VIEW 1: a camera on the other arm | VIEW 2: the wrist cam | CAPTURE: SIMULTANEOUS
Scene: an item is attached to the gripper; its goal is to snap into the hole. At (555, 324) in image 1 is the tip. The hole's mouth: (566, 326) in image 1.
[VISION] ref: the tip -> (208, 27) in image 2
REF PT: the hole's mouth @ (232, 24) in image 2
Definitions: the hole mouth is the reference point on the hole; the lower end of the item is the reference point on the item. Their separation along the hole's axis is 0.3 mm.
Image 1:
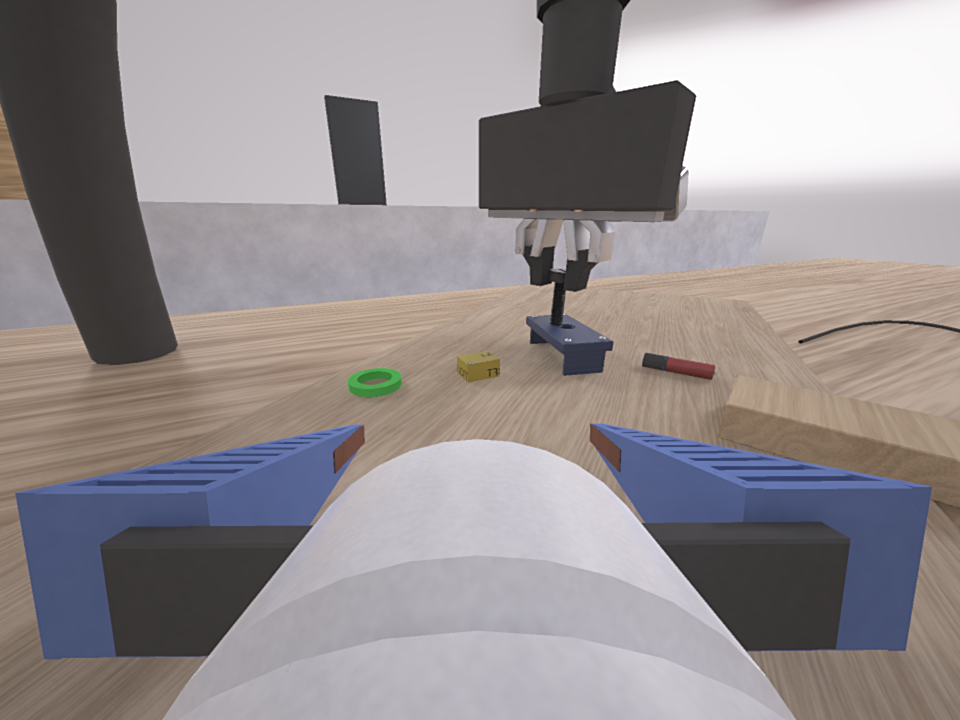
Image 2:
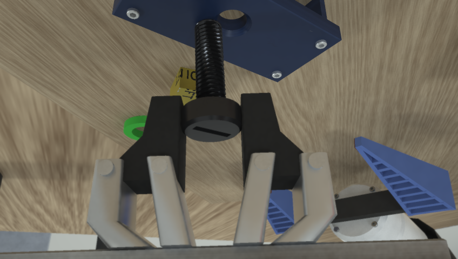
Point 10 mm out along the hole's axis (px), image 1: (567, 313)
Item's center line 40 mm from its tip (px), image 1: (562, 271)
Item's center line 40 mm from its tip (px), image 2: (212, 129)
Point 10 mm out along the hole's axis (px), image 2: (232, 46)
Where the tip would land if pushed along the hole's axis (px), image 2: (208, 26)
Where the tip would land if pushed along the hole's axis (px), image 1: (555, 324)
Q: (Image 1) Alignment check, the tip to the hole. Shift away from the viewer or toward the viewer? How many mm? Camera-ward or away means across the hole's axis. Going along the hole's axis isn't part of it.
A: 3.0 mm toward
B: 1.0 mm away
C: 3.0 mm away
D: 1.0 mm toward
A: A
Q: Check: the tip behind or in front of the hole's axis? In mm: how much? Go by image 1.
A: Behind, 3.0 mm
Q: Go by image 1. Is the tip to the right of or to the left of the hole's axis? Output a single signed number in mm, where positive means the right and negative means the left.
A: -8.1
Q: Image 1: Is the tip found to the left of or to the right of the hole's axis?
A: Left
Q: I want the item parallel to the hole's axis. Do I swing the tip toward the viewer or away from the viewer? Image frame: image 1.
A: Toward
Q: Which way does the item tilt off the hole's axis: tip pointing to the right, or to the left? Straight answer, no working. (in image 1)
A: Left
